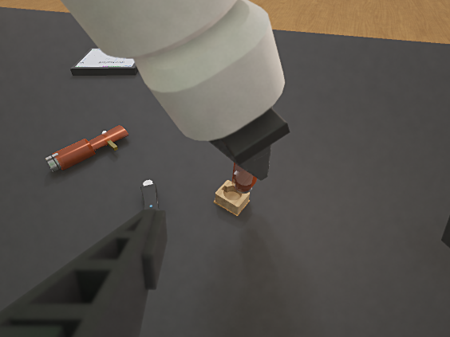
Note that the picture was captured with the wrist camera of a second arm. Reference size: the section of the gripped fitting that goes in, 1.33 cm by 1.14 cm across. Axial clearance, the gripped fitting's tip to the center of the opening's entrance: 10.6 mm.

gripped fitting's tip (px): [243, 186]
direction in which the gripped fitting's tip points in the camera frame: [-0.02, 0.68, 0.73]
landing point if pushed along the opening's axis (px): [241, 196]
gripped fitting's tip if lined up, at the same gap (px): [233, 182]
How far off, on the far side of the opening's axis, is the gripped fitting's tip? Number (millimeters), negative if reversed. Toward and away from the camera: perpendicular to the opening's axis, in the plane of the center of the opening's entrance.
-2.3
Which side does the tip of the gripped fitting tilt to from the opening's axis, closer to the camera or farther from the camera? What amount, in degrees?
4° farther
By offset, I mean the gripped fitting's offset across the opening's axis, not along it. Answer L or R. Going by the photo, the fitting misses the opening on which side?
R
